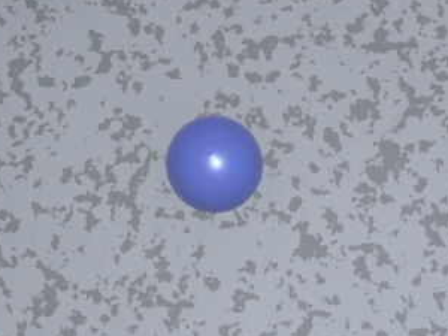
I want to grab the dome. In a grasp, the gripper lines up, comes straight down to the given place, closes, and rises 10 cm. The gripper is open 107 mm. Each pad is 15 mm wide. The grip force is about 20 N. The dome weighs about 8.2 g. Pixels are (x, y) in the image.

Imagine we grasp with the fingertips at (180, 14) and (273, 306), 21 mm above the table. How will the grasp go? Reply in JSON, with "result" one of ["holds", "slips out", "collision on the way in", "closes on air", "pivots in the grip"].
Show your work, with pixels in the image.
Way in: clear.
Between the pads: nothing. They close 3 mm short of it.
Answer: {"result": "closes on air"}
